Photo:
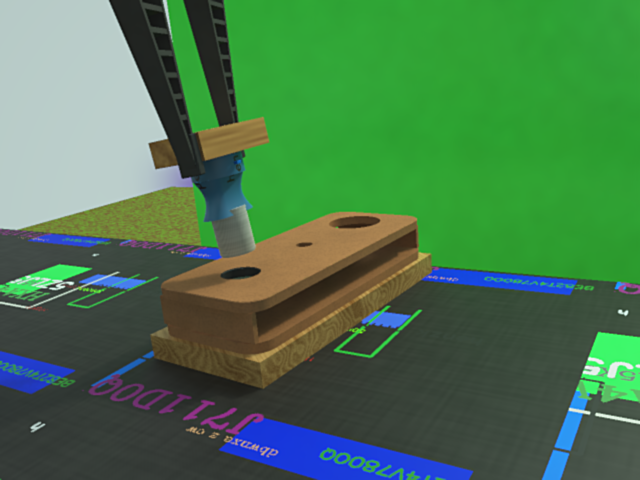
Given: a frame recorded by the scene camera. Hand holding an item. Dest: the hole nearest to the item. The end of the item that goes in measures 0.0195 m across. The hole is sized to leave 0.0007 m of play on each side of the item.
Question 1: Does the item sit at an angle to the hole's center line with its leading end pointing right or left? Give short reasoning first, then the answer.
Leading end at (238, 252)
50 mm back along its center line: (215, 161)
If it were straight, that would be at (226, 159)
The difference has a component of 11.8 px left
At about 1.95 px/mm, that's 11.8 / 1.95 = 6.1 mm
Its rear end leans asin(6.1 / 50) = 7° that way, so its leading end points right
Answer: right
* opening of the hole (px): (240, 273)
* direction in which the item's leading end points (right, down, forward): [0.21, 0.95, 0.23]
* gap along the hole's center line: 11.6 mm
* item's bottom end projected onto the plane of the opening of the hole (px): (240, 273)
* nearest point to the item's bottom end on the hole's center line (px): (238, 252)
